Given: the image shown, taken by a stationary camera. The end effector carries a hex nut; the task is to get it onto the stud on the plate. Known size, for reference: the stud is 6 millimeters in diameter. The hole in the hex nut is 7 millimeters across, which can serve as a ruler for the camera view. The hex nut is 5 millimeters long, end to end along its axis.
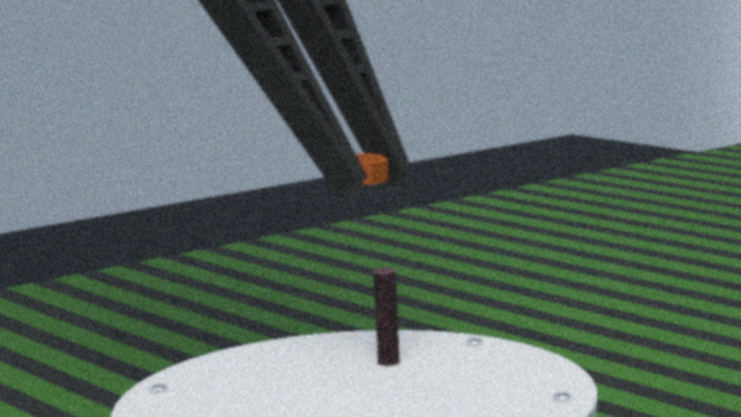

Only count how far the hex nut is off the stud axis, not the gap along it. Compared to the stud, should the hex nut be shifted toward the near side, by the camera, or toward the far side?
Toward the far side, 3.6 mm.
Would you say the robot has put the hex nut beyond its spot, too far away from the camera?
No
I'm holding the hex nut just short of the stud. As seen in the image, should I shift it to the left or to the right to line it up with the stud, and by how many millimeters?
To the right, 3.8 mm
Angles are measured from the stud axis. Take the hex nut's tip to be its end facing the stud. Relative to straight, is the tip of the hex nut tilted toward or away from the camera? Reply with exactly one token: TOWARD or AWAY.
AWAY
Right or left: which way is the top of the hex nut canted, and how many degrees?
Right, 3 degrees
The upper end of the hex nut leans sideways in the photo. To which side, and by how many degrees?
Right, 3°
